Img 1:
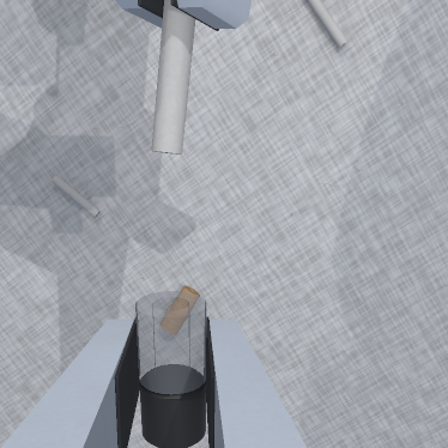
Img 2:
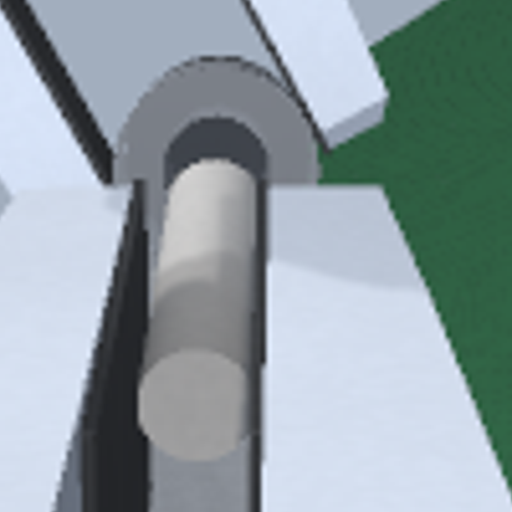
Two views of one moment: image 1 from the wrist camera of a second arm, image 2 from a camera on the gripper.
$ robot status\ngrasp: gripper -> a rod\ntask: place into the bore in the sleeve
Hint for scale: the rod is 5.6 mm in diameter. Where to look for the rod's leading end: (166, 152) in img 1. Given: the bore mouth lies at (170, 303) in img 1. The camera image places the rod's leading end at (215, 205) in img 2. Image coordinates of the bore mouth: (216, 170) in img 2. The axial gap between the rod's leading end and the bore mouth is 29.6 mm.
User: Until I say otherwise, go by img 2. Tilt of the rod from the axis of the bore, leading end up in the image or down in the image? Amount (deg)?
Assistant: 12° up
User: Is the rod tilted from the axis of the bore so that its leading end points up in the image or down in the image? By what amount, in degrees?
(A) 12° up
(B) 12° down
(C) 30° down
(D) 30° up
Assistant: A
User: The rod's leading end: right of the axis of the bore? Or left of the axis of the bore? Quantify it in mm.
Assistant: 0 mm
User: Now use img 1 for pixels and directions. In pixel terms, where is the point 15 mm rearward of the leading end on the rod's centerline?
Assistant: (175, 62)
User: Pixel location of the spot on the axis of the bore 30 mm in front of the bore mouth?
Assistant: (167, 150)
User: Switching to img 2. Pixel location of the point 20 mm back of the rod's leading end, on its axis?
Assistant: (205, 316)
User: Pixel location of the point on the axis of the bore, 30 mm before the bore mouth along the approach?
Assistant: (212, 206)
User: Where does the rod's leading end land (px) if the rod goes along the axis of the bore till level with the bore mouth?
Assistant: (218, 170)
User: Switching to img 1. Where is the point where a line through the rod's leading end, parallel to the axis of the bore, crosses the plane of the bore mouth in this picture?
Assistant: (170, 303)
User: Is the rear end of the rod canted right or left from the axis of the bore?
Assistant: right
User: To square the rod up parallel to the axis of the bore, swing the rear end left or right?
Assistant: left
